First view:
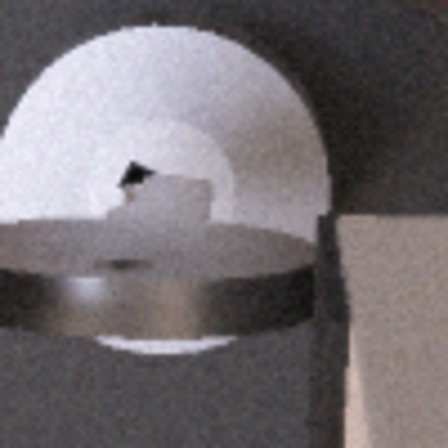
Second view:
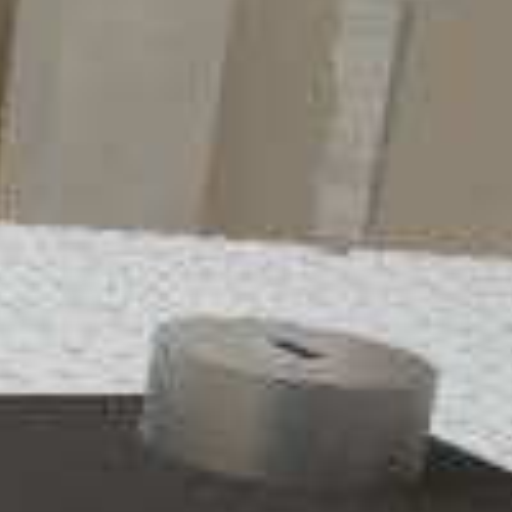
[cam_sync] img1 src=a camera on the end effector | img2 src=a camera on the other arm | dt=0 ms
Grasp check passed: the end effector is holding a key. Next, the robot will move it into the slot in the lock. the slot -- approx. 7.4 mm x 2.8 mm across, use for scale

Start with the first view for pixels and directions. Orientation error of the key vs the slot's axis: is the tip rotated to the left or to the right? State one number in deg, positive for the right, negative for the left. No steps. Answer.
1
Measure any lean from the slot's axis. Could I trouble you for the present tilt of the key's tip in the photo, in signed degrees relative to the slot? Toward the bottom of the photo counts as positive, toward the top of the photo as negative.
+4°
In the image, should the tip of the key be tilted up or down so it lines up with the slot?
up
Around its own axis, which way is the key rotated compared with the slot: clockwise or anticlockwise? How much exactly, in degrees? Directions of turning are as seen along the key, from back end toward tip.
Anticlockwise, 26°
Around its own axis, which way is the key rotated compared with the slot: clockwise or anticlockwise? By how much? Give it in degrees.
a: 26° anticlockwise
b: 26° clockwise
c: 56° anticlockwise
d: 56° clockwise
a
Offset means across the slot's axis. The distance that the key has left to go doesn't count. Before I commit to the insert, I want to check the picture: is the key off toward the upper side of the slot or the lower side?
It's off toward the upper side in the picture.
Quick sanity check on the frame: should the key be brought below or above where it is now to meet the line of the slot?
Below
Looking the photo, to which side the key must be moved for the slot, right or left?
Left
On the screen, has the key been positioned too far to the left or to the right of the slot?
It has been positioned too far to the right.
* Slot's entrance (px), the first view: x=161, y=192
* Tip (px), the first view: x=170, y=190
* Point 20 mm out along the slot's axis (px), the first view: x=148, y=244
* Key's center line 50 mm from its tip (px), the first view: x=119, y=308
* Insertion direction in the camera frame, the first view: [0.05, -0.22, 0.97]
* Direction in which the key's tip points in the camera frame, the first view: [0.07, -0.16, 0.99]
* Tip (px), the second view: x=332, y=254
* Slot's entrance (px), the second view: x=296, y=350
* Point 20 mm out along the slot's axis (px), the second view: x=326, y=160
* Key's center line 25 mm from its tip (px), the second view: x=374, y=14
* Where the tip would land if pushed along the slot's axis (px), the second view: x=317, y=350
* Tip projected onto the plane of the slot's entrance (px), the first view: x=175, y=166
